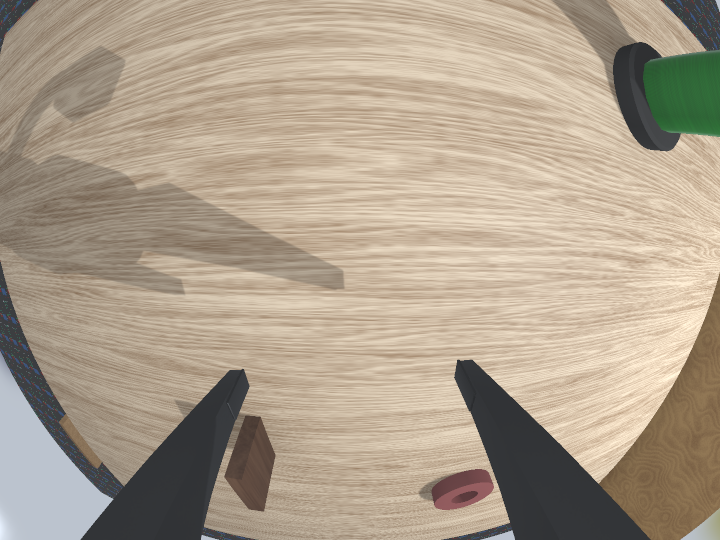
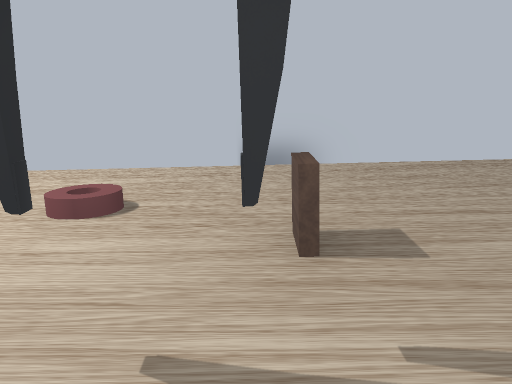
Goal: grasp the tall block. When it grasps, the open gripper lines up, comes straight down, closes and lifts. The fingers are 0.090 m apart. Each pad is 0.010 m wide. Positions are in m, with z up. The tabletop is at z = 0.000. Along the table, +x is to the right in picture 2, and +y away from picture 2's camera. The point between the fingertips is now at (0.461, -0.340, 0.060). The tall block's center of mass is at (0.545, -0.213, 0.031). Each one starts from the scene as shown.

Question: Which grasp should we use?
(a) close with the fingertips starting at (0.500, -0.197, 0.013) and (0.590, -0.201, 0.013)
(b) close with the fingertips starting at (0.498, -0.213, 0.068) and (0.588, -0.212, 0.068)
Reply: (a)
